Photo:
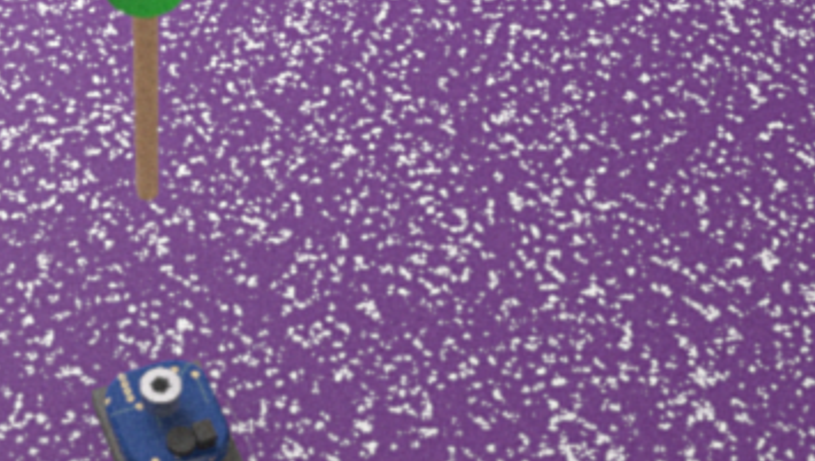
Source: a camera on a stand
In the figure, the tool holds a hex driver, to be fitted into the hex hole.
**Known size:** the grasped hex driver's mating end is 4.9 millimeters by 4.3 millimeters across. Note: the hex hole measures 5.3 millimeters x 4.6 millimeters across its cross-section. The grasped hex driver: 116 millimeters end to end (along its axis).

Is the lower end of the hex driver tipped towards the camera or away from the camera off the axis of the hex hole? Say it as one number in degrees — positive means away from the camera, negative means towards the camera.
0.0
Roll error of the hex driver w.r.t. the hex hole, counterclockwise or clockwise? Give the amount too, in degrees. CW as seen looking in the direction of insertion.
Can't tell exactly from this view: somewhere between 12.0 degrees clockwise and 21.0 degrees counterclockwise. A closer look or another angle would help.
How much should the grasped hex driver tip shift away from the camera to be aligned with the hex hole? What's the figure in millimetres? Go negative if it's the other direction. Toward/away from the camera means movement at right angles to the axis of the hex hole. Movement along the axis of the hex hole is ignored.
-3
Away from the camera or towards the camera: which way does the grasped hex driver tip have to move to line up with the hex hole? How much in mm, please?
3 mm towards
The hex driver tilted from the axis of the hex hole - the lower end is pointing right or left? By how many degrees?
0.0 degrees
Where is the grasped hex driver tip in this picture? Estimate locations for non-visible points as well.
(147, 193)
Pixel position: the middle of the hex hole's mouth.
(160, 385)
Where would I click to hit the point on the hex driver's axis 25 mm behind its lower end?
(146, 111)
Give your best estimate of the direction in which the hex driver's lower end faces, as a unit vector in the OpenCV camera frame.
[0.03, 0.62, 0.78]
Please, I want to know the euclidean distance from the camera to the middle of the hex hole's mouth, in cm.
37.0 cm
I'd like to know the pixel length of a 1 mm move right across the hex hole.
4.0
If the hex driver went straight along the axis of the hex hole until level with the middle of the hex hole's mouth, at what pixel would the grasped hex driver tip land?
(149, 373)
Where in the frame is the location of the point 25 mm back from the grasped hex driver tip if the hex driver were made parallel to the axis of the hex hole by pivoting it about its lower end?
(146, 111)
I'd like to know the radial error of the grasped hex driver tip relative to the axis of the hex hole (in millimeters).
4
